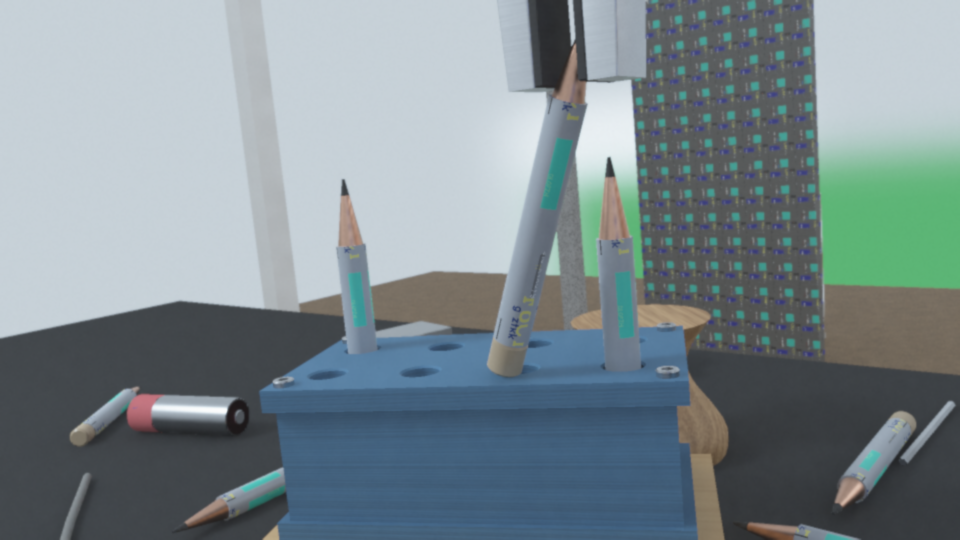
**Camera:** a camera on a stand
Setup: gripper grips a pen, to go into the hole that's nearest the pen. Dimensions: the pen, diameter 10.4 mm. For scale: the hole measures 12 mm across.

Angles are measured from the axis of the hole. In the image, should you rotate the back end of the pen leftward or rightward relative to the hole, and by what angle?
Leftward, 17°
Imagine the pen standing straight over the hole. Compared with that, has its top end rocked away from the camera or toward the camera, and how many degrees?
Toward the camera, 13 degrees.
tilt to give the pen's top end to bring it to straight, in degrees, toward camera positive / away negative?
-13°
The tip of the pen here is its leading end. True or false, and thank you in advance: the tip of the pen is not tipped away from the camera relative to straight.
False
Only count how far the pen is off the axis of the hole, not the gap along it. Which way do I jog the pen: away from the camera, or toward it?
away
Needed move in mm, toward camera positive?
-6.7 mm
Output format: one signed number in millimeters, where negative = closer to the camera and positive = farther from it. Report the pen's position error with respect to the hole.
-6.7
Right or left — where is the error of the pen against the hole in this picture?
Left
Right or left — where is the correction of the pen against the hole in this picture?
Right
